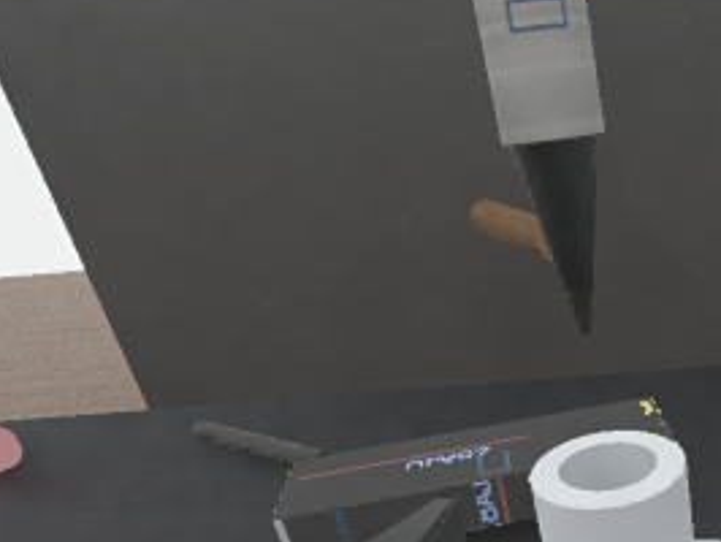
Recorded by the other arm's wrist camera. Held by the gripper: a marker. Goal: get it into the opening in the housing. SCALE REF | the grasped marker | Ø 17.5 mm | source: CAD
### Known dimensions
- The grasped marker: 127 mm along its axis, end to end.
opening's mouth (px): (608, 465)
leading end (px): (586, 333)
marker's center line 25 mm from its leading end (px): (563, 194)
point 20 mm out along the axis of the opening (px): (594, 373)
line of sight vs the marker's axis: 76°
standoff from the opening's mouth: 27 mm
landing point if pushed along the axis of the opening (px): (605, 460)

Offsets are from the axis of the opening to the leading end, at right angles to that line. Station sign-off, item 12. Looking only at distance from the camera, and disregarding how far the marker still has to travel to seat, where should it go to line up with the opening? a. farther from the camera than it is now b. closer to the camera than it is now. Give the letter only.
b

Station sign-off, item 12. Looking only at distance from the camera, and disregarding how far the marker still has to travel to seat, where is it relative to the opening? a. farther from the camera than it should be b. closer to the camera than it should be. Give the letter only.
a

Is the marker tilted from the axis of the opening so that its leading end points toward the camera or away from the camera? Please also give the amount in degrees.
5° toward

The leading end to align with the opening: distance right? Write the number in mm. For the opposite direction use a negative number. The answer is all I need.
0

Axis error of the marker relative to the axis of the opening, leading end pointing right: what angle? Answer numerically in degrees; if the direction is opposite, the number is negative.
1

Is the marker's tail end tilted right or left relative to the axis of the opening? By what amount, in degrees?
1° left
